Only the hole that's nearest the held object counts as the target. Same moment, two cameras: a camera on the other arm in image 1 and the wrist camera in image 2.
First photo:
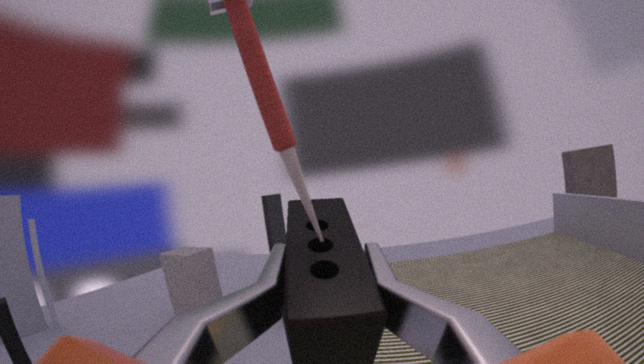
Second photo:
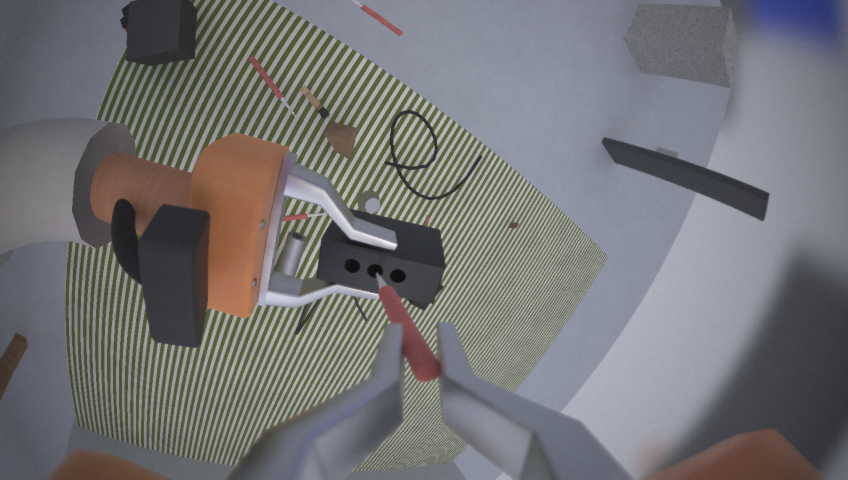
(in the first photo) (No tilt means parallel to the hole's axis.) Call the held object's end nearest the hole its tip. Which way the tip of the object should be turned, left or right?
It should be turned to the left.
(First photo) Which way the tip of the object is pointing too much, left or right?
It points too much to the right.
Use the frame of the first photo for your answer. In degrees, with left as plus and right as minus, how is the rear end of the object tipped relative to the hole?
+19°
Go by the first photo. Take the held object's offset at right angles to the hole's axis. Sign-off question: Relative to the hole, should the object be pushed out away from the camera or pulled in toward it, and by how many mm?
In toward the camera, 1.3 mm
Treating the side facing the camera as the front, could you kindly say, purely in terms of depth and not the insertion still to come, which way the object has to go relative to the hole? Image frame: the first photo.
Toward the front
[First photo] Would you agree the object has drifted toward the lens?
No
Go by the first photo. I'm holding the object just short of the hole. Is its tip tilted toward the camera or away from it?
Toward the camera.
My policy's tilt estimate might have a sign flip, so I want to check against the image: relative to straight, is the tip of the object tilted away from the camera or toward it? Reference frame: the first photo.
The tip is tilted toward the camera.
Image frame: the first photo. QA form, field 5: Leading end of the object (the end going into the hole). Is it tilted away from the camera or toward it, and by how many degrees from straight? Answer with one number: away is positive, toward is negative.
-8°
